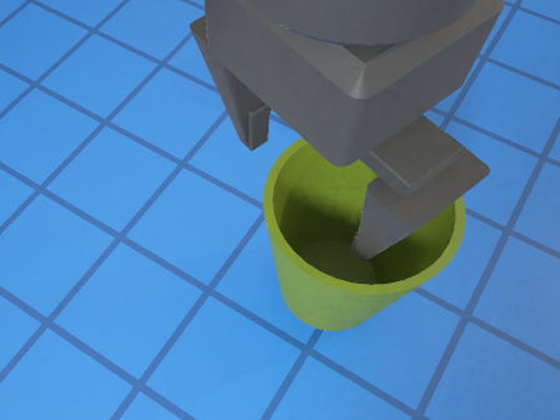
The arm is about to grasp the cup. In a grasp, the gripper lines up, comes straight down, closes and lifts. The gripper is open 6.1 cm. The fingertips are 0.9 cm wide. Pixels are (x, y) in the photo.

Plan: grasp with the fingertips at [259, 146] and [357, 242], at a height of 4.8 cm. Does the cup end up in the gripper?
Yes
